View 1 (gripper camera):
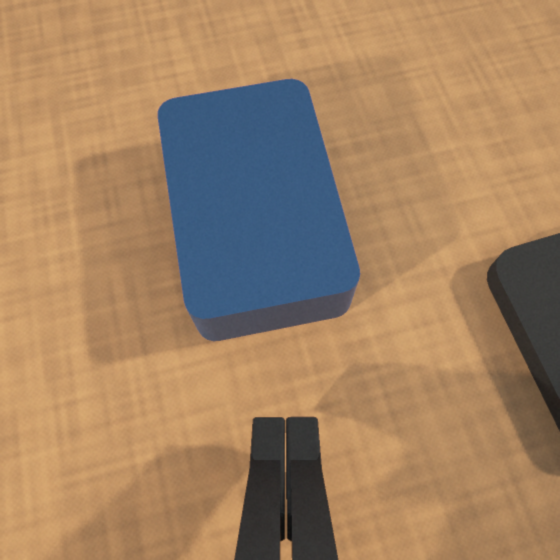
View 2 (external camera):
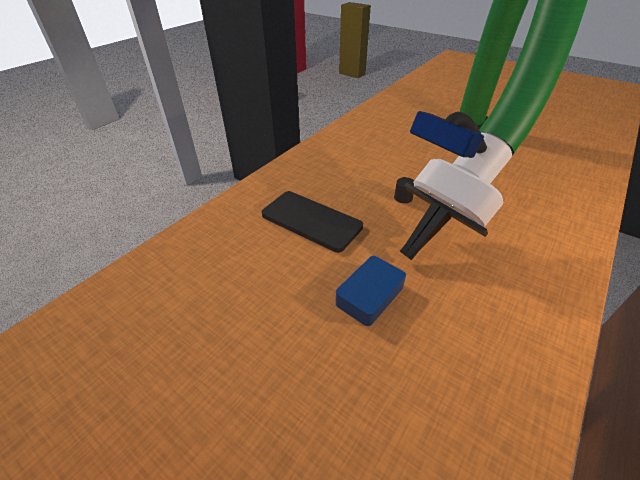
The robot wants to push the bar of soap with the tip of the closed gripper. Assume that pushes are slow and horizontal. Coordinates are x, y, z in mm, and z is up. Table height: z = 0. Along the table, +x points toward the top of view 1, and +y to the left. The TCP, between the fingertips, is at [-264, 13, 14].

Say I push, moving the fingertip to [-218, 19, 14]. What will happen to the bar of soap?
It slides along with almost no turn.

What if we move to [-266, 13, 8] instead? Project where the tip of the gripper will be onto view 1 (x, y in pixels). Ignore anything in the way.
[285, 438]

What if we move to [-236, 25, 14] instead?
[243, 329]

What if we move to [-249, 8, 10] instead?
[304, 376]

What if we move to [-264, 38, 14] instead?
[193, 429]

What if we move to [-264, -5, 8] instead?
[351, 431]
